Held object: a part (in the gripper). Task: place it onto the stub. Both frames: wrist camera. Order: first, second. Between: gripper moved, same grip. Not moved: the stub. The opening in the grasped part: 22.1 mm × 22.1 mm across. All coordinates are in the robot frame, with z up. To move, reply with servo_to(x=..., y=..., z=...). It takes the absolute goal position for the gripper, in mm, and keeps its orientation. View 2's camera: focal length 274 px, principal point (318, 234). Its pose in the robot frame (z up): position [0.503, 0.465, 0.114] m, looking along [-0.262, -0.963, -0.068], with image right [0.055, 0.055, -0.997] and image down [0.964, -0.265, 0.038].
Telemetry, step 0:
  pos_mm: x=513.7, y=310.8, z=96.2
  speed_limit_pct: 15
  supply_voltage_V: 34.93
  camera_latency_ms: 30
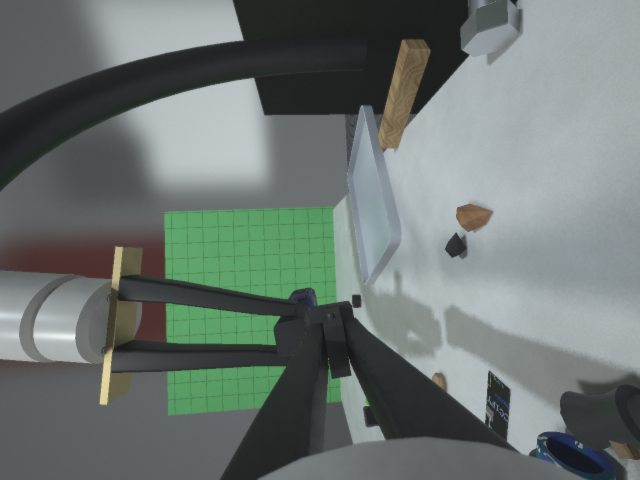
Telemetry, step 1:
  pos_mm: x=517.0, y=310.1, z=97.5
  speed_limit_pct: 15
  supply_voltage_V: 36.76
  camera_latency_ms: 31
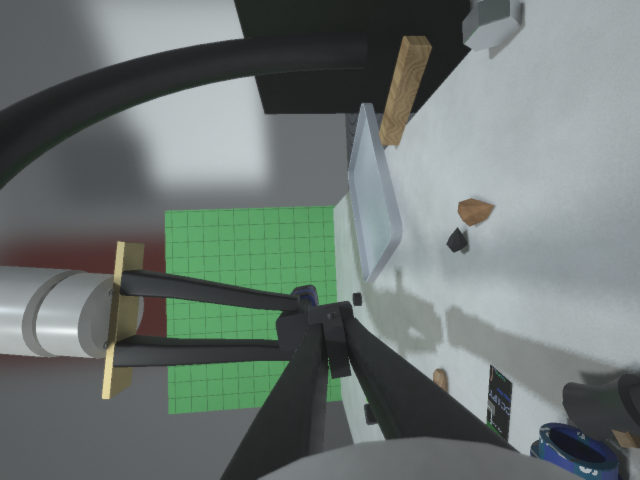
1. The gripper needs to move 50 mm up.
servo_to(x=517.0, y=310.1, z=147.5)

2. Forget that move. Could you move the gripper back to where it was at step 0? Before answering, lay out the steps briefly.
Now at x=517.0, y=310.1, z=97.5
Move by x=-3.3, y=0.7, z=-1.3
x: 517.0 - 3.3 = 513.7
y: 310.1 + 0.7 = 310.8
z: 97.5 - 1.3 = 96.2
Final answer: servo_to(x=513.7, y=310.8, z=96.2)
